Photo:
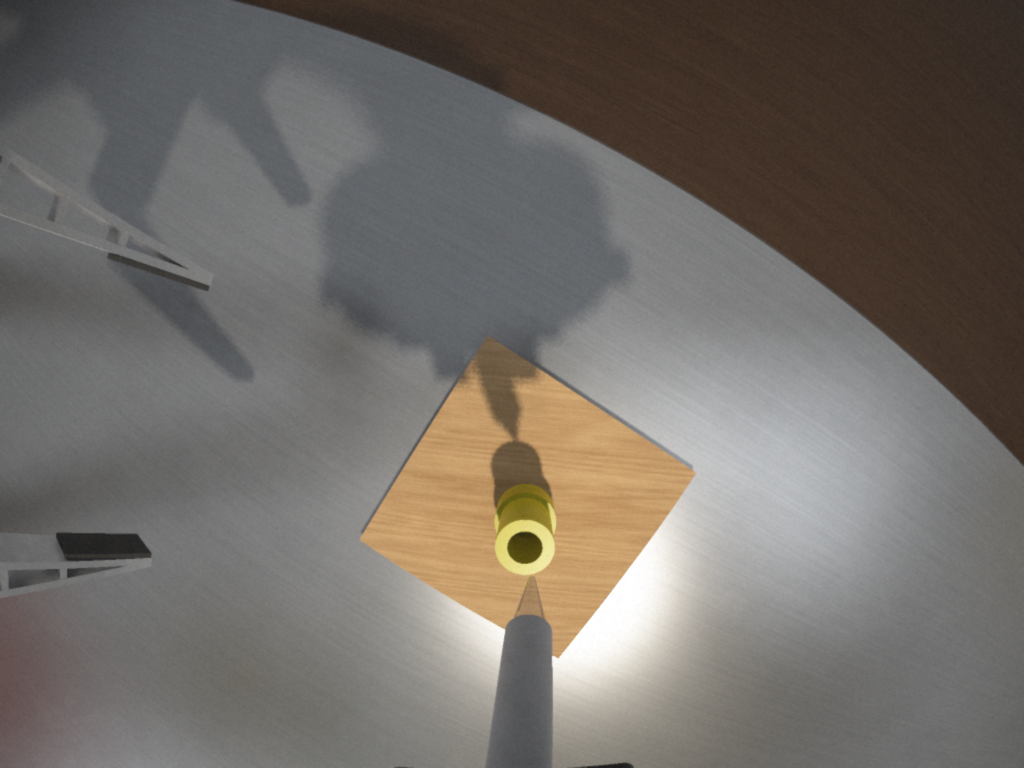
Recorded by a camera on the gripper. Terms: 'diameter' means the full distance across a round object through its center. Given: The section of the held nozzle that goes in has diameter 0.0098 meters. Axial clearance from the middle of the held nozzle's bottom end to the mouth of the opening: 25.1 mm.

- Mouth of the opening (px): (524, 547)
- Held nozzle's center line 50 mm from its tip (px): (524, 686)
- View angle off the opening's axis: 20°
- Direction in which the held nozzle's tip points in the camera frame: [0.06, -0.12, 0.99]
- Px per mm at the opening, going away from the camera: 2.7
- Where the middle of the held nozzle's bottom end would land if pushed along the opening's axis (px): (531, 549)

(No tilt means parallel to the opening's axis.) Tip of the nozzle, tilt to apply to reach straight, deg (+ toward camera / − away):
-5°

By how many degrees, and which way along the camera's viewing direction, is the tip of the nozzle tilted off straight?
5° toward the camera

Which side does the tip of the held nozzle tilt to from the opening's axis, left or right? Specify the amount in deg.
Right, 2°

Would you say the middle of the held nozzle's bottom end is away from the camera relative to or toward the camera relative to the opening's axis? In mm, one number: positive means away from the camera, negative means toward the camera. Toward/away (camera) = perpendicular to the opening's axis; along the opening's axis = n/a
0.6

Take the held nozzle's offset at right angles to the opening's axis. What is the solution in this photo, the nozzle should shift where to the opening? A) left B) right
A
